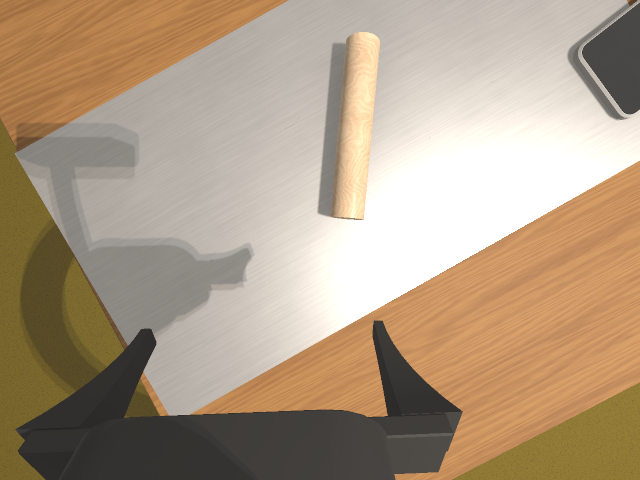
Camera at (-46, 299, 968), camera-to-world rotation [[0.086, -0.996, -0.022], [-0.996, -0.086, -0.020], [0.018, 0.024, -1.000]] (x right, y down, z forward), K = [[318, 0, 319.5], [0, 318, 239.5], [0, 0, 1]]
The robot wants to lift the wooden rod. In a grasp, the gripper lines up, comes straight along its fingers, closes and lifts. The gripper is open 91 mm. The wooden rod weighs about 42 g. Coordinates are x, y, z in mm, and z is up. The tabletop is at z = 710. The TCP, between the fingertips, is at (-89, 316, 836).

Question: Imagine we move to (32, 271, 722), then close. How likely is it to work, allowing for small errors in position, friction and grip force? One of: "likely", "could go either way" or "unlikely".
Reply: likely

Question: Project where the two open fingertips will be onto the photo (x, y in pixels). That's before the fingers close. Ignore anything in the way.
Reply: (300, 136) and (418, 133)

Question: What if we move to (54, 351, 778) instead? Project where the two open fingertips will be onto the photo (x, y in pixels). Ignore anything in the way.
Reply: (162, 56) and (317, 53)

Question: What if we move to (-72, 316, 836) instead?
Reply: (157, 294) and (376, 287)
